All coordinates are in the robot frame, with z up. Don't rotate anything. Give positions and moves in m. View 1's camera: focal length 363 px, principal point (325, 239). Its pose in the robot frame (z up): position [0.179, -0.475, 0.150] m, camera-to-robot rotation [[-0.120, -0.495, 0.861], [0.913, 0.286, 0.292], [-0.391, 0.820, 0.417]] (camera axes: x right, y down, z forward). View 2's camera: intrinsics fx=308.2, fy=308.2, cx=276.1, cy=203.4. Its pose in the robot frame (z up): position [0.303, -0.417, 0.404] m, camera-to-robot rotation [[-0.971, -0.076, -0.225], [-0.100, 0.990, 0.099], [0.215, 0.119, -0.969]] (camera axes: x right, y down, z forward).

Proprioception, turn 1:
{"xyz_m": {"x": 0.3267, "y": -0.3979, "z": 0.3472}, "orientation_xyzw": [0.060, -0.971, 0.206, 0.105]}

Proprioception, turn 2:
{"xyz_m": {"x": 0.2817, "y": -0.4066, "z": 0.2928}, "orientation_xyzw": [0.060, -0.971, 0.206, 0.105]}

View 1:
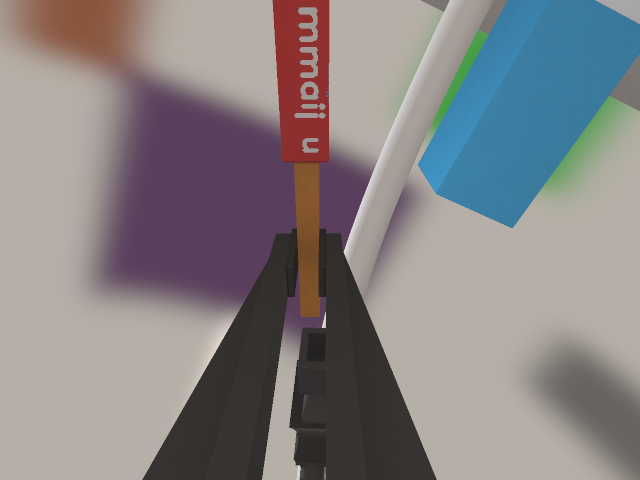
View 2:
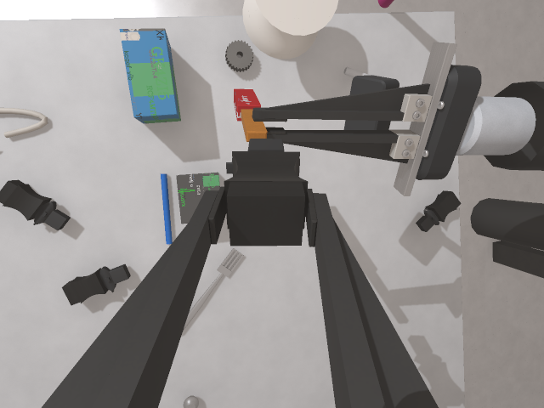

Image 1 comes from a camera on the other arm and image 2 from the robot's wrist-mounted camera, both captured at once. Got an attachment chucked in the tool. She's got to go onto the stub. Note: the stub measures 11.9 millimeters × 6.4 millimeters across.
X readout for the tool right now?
0.2817 m

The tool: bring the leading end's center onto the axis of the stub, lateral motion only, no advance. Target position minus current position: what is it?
{"x": 0.0036, "y": -0.0013, "z": 0.0006}

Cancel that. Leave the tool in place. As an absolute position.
{"x": 0.2817, "y": -0.4066, "z": 0.2928}

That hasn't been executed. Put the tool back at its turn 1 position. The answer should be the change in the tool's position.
{"x": 0.0450, "y": 0.0087, "z": 0.0544}
